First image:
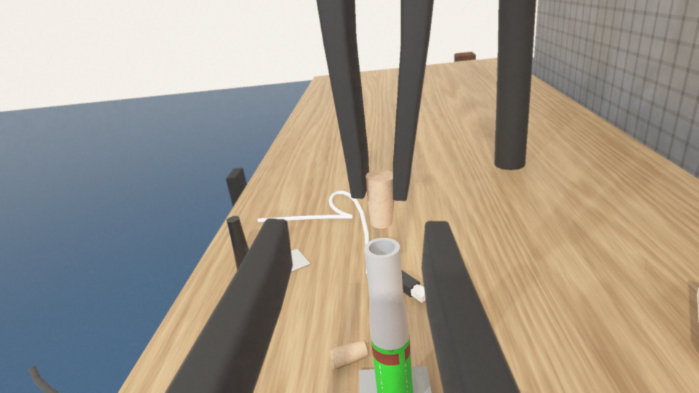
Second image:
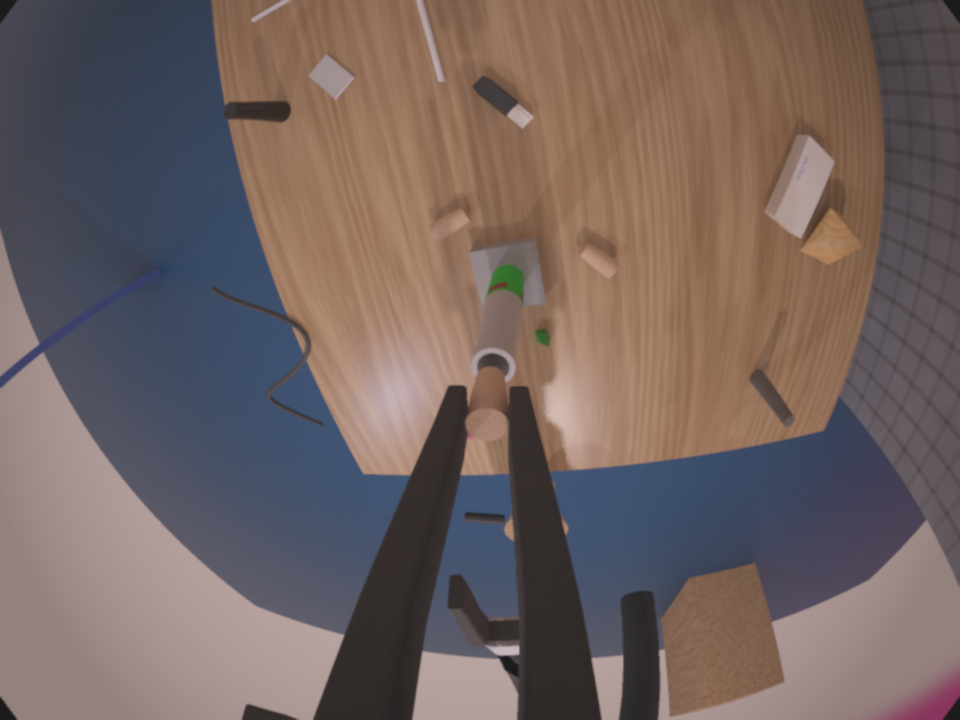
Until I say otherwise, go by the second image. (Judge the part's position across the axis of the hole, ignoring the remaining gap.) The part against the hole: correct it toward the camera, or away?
away

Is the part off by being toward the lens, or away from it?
Toward the lens, 4 mm.

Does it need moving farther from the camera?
Yes.

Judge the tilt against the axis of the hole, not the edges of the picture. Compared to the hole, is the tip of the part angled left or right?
Left.
